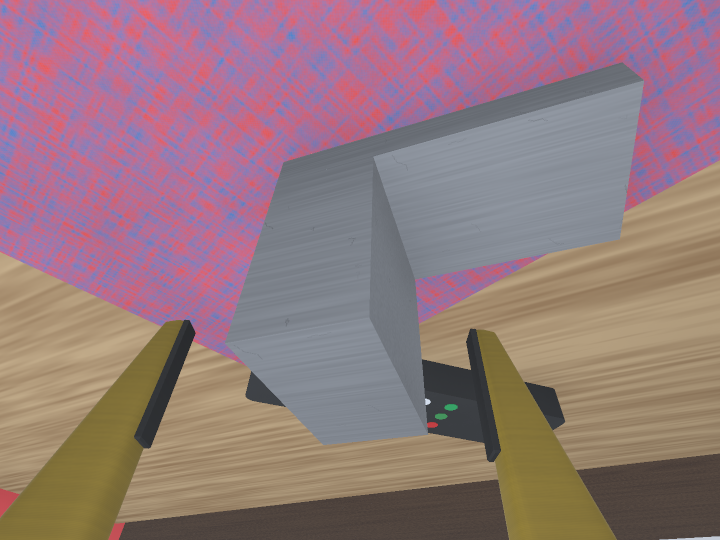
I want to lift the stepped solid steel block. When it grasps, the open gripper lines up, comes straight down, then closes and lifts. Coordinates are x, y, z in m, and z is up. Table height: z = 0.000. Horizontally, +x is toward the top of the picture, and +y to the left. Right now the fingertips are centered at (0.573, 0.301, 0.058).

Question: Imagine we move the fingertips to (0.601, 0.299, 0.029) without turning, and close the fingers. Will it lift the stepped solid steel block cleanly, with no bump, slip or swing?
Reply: No.

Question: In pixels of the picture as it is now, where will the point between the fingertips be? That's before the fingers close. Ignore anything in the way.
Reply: (341, 181)

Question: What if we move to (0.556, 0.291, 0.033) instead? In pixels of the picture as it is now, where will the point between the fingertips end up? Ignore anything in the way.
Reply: (369, 303)

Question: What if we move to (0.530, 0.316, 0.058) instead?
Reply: (294, 404)
